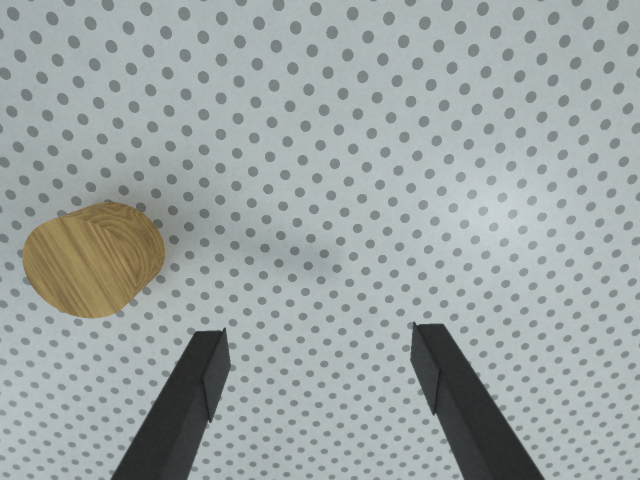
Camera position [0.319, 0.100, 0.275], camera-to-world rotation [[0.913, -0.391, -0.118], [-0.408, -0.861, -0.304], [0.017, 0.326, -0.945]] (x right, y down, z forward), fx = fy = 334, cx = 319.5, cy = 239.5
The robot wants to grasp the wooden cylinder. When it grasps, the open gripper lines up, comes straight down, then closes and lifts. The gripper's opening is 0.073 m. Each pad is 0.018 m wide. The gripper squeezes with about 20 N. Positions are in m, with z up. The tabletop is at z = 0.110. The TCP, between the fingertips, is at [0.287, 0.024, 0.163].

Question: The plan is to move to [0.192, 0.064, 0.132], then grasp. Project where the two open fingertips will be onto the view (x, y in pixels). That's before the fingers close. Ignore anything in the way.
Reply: [29, 312] and [180, 307]

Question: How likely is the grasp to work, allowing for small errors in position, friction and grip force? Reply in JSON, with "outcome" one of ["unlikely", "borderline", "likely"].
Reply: {"outcome": "unlikely"}

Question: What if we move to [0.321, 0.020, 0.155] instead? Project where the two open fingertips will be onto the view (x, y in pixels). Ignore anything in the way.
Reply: [309, 314] and [486, 308]

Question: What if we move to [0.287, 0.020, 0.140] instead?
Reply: [244, 321] and [400, 317]

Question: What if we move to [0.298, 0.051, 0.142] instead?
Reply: [231, 258] and [401, 253]

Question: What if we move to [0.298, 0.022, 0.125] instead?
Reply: [266, 294] and [410, 290]

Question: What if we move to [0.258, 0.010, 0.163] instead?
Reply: [182, 395] and [356, 390]

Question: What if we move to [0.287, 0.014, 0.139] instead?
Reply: [250, 331] and [404, 326]

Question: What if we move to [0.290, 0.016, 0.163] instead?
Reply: [242, 359] and [422, 353]
